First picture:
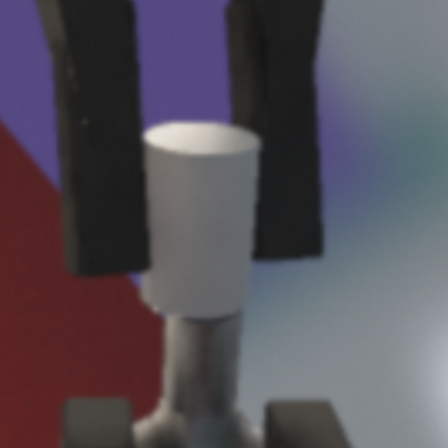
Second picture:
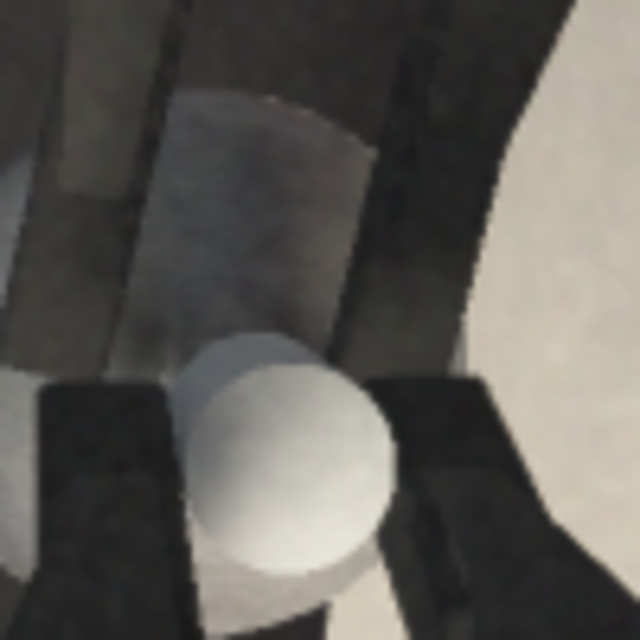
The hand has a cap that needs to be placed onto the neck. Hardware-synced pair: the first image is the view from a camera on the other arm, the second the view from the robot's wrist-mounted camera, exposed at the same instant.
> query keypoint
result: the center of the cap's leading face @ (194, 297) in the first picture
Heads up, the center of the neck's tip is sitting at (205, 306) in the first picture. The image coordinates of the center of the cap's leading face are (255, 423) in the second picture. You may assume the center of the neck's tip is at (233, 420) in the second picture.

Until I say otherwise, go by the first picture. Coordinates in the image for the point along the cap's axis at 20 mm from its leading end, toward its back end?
(201, 165)
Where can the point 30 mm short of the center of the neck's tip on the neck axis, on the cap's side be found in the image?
(215, 106)
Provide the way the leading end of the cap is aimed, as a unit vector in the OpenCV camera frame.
[-0.01, 0.89, 0.45]
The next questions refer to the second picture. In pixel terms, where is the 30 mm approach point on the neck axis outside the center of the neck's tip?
(273, 479)
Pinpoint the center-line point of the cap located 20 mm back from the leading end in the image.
(283, 460)
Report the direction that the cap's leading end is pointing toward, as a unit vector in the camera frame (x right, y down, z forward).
[-0.04, -0.07, 1.00]
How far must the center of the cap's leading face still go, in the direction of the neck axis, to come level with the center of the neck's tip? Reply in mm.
1.6 mm
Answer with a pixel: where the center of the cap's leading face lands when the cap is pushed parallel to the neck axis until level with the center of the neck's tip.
(253, 420)
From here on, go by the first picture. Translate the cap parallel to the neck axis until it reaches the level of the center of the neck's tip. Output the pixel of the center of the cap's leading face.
(194, 307)
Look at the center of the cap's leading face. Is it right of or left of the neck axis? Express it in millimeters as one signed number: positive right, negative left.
-1.6
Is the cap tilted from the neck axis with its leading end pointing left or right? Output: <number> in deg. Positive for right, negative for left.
0
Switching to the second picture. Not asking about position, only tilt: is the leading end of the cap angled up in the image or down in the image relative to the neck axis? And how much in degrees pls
0°
